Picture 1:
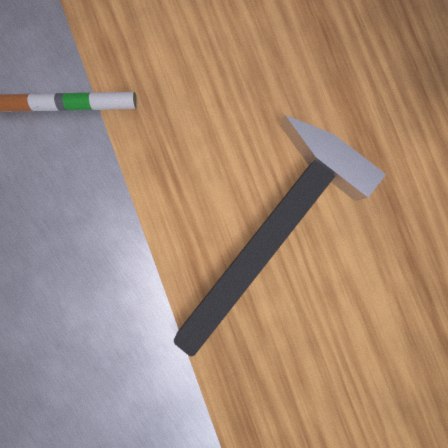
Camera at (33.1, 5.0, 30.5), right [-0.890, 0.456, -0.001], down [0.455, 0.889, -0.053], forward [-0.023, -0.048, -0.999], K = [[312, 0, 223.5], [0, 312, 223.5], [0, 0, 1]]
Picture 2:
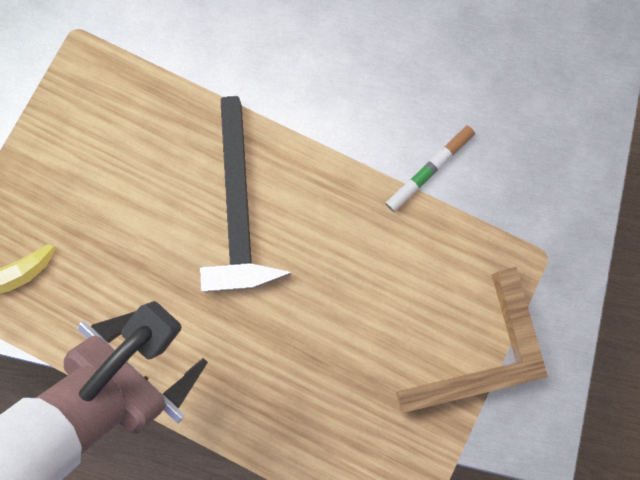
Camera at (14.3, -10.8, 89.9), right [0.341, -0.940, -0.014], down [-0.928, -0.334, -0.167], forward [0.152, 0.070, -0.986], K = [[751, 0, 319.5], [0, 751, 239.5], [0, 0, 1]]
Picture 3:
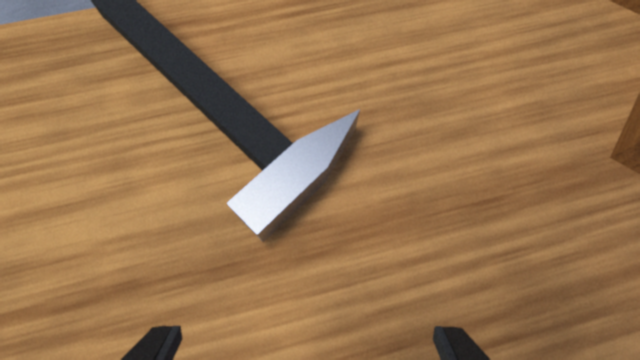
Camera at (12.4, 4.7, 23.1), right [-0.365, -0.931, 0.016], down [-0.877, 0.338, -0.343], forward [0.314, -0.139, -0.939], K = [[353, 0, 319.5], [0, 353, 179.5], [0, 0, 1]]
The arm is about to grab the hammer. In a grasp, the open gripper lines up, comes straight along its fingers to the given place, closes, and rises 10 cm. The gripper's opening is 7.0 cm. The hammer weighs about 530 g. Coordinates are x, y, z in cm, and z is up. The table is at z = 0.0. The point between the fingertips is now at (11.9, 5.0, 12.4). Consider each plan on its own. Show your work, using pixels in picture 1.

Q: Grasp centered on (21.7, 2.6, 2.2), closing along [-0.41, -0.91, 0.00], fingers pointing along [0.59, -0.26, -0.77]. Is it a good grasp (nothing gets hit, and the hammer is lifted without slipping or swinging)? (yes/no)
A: Open fingertips: (321, 123) and (326, 199)
Their height above the table: 2.2 cm
Way in: clear.
The fingers overlap it by 0.8 cm from their tips.
They meet a corner or a slope.
That's too steep for friction to hold.
Answer: no

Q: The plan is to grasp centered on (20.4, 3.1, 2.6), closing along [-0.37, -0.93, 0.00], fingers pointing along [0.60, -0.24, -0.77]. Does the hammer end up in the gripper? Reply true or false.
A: Open fingertips: (334, 120) and (343, 196)
Their height above the table: 2.6 cm
Way in: clear.
The fingers overlap it by 0.3 cm from their tips.
They meet a corner or a slope.
That's too steep for friction to hold.
Answer: false
